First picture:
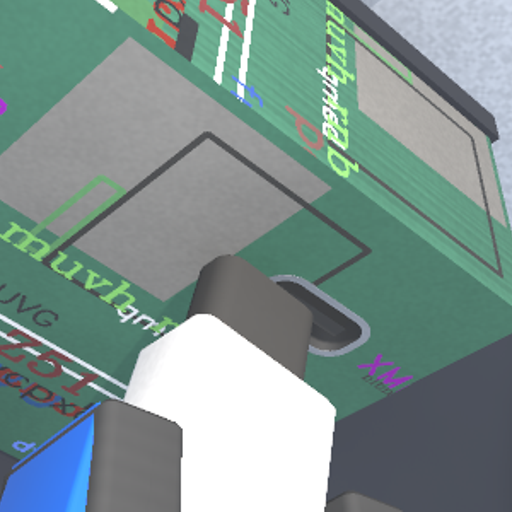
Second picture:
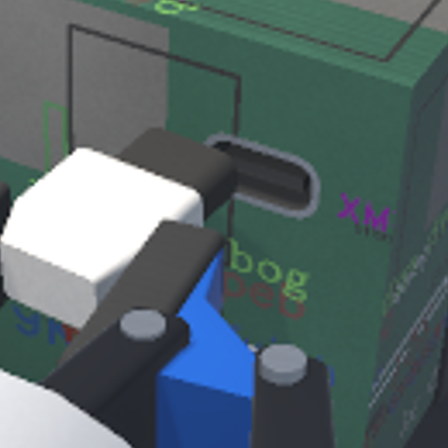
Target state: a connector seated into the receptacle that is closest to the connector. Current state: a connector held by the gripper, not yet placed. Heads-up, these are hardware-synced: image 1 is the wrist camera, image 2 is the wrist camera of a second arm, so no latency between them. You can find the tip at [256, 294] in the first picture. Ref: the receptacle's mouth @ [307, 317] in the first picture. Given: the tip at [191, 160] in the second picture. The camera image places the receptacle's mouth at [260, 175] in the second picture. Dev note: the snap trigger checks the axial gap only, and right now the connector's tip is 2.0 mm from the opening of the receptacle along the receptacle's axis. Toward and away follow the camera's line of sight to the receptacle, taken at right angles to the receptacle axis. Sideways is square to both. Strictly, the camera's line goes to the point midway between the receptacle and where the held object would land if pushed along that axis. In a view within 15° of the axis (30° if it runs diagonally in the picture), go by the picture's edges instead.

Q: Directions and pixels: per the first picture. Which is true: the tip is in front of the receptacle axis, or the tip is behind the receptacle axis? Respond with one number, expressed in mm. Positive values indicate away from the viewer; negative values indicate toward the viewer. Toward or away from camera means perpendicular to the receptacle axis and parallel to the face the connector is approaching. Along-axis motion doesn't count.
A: -6.1
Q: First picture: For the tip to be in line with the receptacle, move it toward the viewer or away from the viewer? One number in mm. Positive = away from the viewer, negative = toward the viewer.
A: +6.1
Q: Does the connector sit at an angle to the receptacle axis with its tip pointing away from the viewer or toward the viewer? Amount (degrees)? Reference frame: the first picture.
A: Away, 2°
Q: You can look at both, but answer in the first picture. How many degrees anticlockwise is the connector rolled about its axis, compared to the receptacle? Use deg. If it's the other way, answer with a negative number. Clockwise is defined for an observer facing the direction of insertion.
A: +2
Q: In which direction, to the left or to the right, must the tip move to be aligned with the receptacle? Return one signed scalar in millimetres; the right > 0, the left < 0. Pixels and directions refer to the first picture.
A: +6.0
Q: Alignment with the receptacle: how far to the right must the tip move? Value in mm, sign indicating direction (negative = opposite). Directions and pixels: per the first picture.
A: +6.0
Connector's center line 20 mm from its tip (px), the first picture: [217, 467]
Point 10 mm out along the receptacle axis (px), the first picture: [306, 396]
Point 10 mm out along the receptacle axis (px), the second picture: [223, 217]
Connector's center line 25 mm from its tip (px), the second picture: [70, 268]
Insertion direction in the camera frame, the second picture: [0.47, -0.54, 0.69]
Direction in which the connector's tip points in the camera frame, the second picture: [0.57, -0.54, 0.62]
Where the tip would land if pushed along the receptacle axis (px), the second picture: [199, 152]
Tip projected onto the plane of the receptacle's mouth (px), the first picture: [257, 280]
